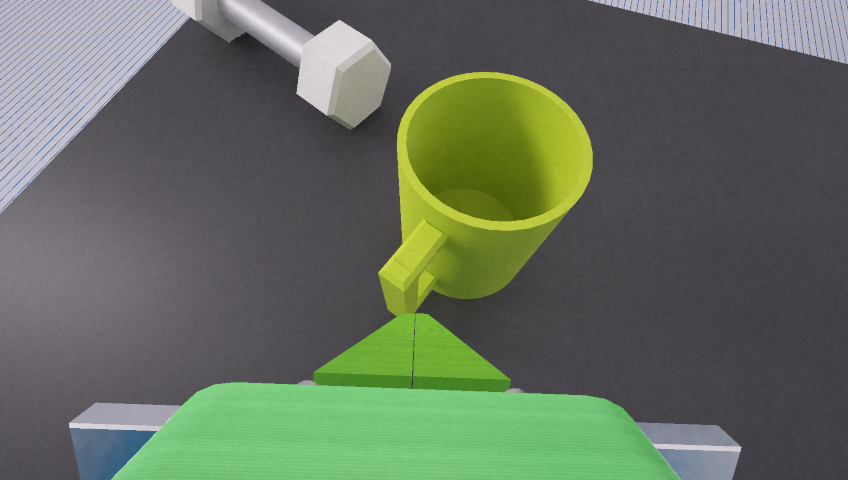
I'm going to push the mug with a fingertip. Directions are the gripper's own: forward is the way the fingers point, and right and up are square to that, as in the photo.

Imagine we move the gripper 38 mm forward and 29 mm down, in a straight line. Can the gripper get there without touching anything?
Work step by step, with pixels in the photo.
Path of the gripper's tip: (414, 321) to (414, 341)
Height above the table: 77 mm to 29 mm
Nothing is in the way.
Answer: Yes.

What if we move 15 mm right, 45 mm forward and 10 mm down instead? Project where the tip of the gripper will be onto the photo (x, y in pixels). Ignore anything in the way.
(448, 299)

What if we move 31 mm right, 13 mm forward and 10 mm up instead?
(497, 283)

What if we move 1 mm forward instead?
(415, 319)

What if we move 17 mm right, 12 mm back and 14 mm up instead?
(470, 297)

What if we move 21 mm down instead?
(412, 374)

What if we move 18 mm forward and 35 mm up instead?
(419, 213)

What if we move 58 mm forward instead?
(417, 269)
